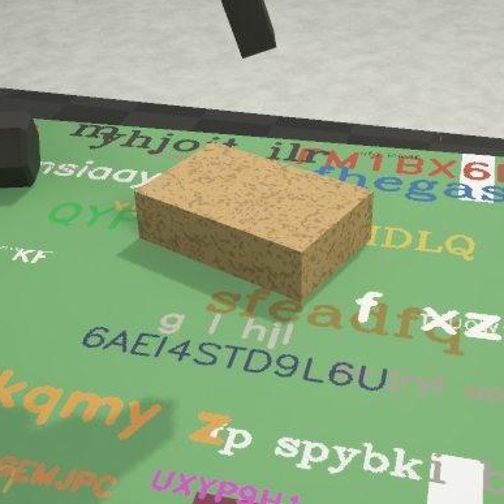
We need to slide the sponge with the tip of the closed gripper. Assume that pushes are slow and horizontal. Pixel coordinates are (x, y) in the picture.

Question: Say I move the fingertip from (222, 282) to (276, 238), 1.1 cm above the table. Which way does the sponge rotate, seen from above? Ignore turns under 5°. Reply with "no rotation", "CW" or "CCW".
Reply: CCW
